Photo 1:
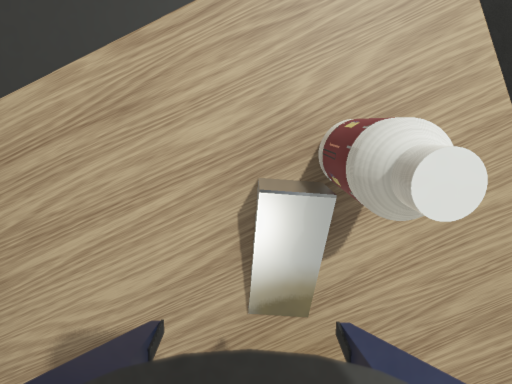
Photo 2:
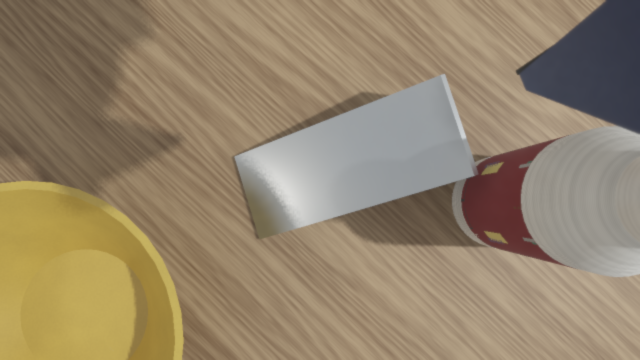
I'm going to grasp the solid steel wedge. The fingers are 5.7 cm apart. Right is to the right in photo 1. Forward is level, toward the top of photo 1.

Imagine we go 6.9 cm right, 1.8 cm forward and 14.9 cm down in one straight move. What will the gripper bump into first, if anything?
The bottle
